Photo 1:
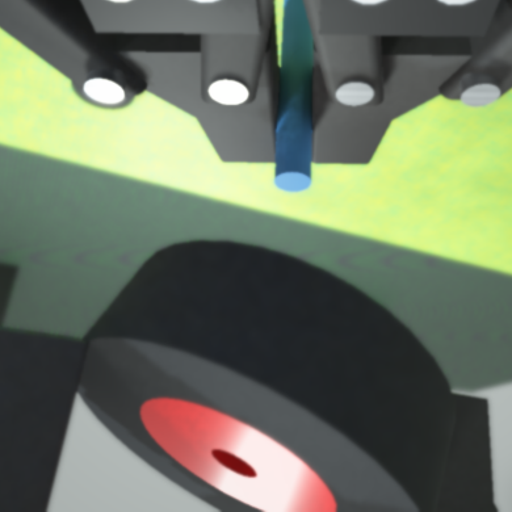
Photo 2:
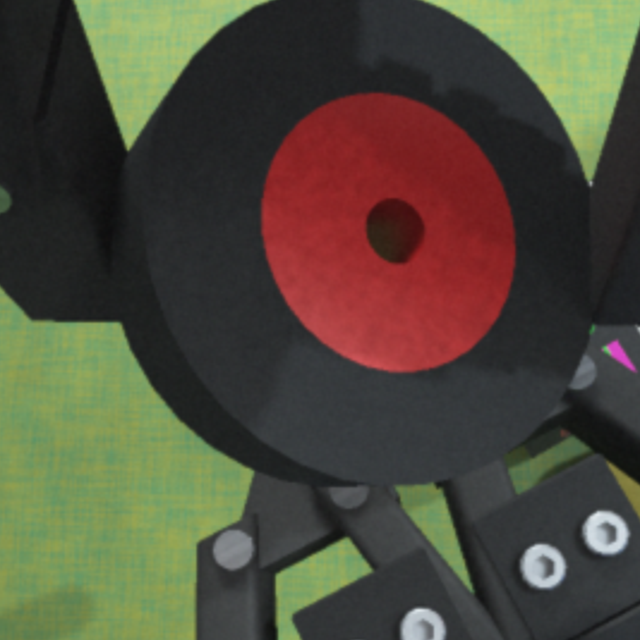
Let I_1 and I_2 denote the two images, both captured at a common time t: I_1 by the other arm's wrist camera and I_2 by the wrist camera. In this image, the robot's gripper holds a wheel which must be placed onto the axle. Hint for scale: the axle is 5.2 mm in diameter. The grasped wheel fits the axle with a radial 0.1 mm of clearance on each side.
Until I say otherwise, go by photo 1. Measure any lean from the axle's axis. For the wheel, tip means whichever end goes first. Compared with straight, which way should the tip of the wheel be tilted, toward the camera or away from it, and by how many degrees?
Toward the camera, 15.5°
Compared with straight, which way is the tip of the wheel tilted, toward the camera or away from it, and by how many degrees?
Away from the camera, 15.5°
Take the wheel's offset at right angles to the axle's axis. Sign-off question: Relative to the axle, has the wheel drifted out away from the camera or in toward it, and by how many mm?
Out away from the camera, 3.2 mm
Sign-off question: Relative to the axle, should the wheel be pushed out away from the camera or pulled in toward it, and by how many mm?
In toward the camera, 3.2 mm
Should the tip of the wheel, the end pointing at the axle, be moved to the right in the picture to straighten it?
No
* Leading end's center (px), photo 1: (285, 358)
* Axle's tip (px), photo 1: (292, 182)
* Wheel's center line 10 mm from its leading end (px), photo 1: (248, 434)
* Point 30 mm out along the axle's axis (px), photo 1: (285, 413)
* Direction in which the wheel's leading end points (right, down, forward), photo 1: [0.39, -0.63, 0.67]
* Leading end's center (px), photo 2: (330, 264)
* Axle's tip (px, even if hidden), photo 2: (351, 348)
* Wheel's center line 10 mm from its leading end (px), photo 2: (377, 240)
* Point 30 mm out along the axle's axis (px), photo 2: (339, 275)
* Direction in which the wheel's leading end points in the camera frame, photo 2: [-0.43, 0.11, 0.90]
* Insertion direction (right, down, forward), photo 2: [0.02, 0.19, 0.98]
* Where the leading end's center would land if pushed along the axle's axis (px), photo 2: (340, 323)
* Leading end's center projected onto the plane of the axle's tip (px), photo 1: (290, 194)
